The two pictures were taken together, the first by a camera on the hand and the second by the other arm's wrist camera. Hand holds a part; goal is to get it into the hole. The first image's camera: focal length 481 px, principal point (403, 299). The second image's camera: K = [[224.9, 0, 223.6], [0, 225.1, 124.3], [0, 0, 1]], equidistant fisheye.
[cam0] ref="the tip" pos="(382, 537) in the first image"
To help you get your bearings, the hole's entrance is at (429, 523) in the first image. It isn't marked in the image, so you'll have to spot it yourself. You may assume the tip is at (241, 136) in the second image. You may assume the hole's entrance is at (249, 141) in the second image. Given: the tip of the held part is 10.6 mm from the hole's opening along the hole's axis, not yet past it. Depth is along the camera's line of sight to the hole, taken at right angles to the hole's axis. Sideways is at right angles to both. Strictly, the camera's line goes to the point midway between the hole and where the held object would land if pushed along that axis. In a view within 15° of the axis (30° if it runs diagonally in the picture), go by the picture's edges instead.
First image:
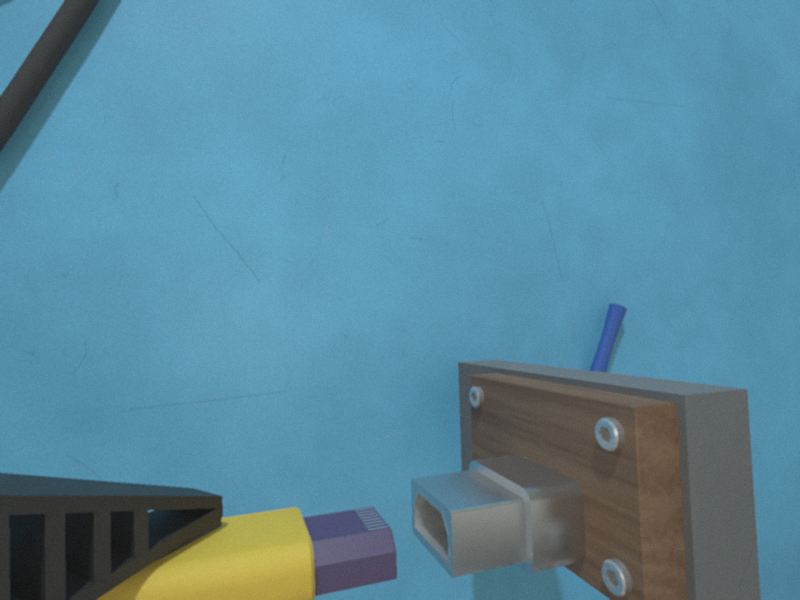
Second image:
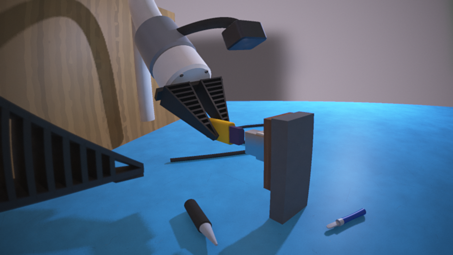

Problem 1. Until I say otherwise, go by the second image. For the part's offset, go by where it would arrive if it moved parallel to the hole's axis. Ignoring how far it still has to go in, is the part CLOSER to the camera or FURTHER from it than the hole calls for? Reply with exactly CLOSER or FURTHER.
CLOSER
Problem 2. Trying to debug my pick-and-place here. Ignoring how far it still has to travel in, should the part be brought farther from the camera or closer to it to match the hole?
Farther
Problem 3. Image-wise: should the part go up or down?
Down
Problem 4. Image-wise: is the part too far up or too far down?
Too far up
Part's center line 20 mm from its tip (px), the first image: (272, 556)
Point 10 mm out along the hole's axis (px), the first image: (381, 531)
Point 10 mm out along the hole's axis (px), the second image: (242, 139)
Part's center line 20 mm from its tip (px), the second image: (228, 132)
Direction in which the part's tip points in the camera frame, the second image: [0.63, 0.14, -0.77]
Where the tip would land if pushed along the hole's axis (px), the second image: (249, 138)
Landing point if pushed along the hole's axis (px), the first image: (435, 527)
